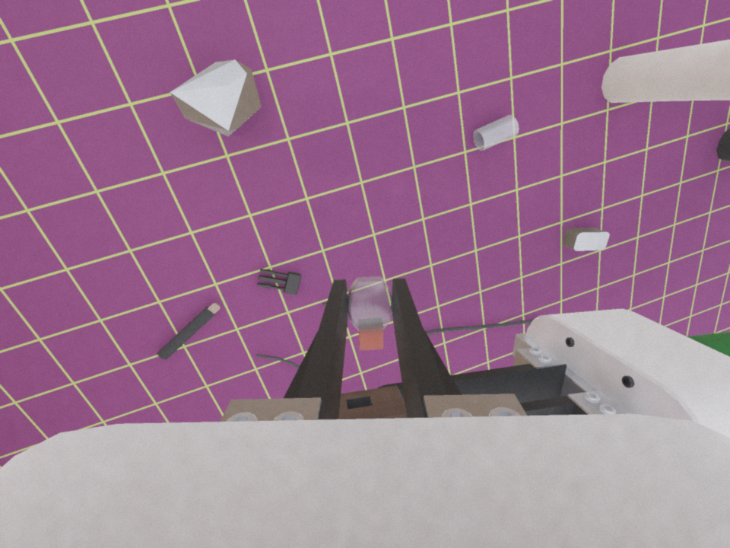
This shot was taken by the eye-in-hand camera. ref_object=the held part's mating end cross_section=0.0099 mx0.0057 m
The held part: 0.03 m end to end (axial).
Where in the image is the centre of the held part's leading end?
(371, 346)
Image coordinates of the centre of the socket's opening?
(359, 402)
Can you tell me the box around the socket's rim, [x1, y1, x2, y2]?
[345, 396, 372, 409]
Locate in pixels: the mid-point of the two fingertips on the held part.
(369, 295)
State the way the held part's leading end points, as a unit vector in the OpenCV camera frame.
[0.03, 0.95, 0.32]
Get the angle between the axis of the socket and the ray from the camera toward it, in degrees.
52
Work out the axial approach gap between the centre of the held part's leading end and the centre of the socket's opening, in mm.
20
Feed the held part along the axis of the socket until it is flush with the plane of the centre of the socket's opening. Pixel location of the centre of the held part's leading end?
(372, 386)
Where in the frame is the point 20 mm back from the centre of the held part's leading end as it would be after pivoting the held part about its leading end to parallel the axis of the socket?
(369, 303)
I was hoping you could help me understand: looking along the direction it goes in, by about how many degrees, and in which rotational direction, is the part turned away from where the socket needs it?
7° clockwise
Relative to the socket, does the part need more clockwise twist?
No.
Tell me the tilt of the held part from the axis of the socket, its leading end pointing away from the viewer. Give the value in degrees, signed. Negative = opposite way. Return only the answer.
0
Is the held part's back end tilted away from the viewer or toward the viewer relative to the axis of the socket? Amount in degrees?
0°
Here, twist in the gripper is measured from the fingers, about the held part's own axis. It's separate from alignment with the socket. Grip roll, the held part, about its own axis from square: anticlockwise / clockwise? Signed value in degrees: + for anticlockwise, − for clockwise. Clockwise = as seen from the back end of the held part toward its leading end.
4
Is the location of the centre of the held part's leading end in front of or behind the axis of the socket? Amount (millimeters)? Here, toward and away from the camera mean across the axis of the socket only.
10 mm behind
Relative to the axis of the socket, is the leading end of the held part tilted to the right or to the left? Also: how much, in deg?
0°
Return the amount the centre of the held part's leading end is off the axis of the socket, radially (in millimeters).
12
